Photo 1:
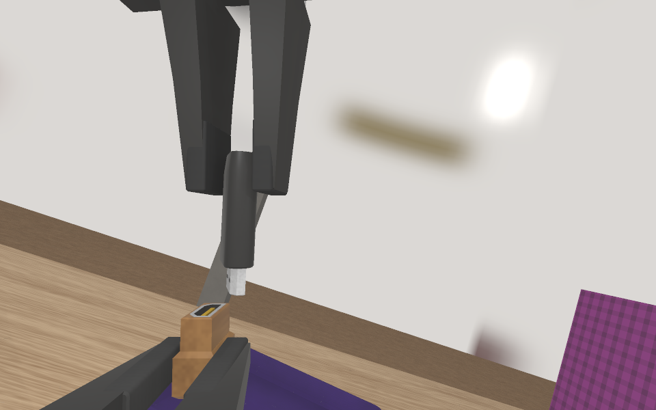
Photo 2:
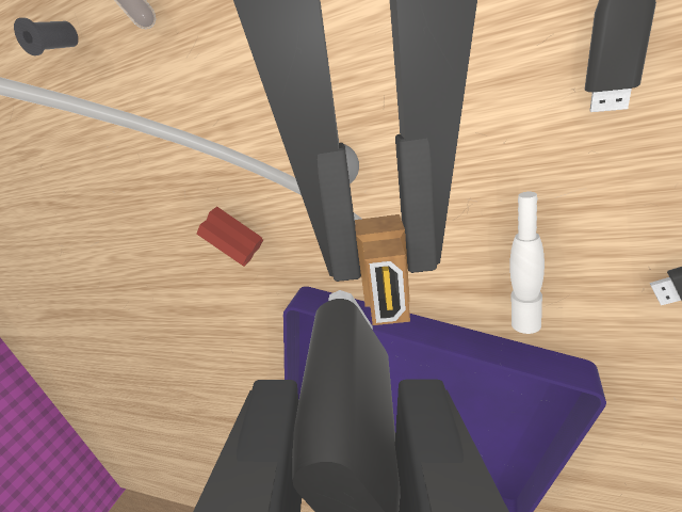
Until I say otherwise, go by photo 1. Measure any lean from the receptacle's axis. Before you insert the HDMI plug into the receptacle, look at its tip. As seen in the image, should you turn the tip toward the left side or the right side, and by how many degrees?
The right side, 1.6 degrees
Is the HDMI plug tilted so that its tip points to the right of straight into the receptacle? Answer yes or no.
no
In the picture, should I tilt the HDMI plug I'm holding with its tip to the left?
No
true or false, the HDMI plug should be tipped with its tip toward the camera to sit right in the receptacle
true
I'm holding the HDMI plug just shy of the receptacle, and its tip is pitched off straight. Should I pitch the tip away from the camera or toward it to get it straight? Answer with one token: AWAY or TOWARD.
TOWARD
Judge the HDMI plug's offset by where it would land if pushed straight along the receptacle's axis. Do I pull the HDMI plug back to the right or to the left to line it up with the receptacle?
left
